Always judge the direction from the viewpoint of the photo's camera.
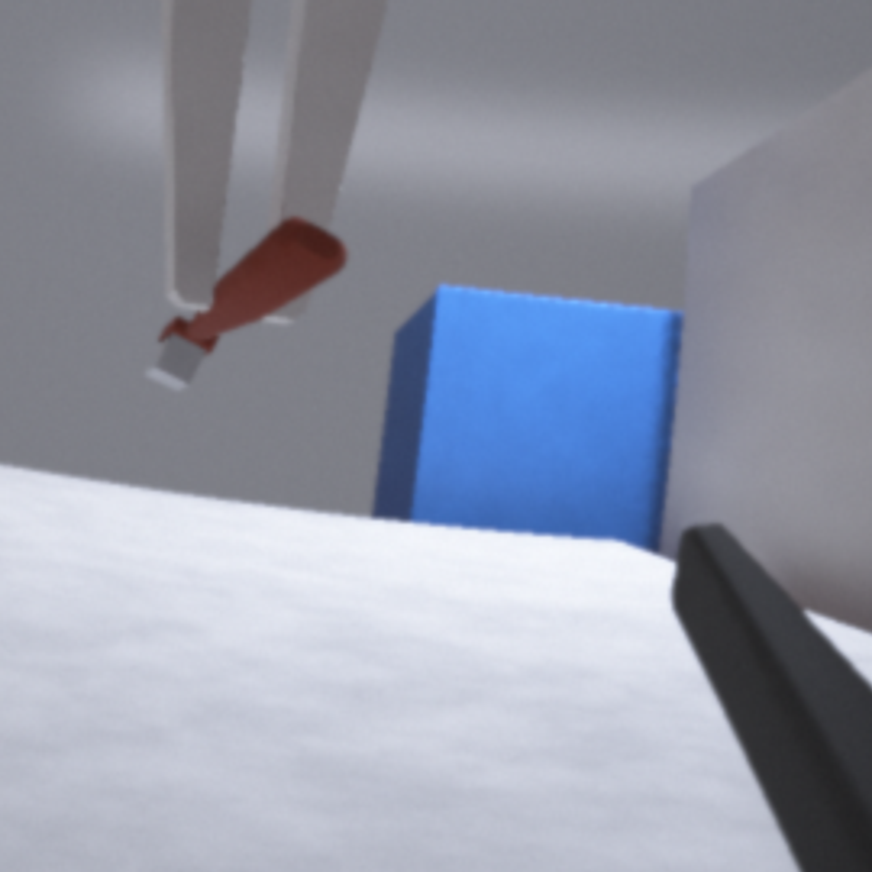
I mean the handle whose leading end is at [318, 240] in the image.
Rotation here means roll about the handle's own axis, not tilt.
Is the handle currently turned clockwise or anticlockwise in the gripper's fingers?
Clockwise
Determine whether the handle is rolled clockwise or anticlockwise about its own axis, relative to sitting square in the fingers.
Clockwise
